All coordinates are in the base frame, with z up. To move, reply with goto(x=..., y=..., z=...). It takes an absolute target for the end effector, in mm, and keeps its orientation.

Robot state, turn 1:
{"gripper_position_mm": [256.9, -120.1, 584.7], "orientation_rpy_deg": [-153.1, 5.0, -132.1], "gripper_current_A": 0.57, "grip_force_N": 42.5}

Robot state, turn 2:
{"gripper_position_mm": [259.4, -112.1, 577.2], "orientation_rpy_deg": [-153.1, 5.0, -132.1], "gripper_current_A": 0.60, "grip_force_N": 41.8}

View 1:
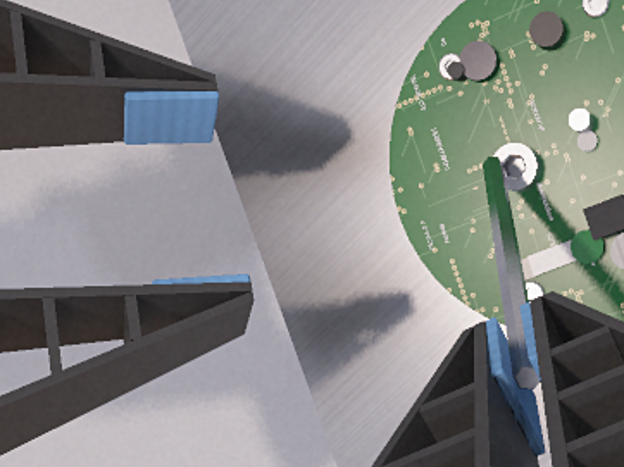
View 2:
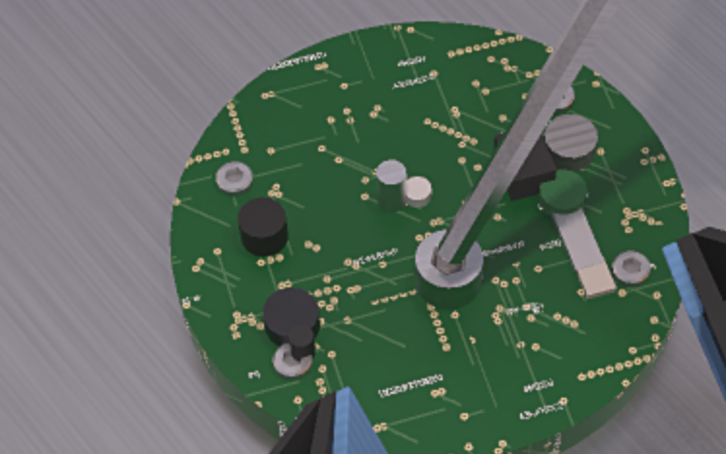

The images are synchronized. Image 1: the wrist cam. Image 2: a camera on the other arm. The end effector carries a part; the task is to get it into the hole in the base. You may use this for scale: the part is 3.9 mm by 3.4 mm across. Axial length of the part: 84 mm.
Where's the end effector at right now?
[259.4, -112.1, 577.2]

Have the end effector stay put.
goto(x=259.4, y=-112.1, z=577.2)

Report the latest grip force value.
41.8 N
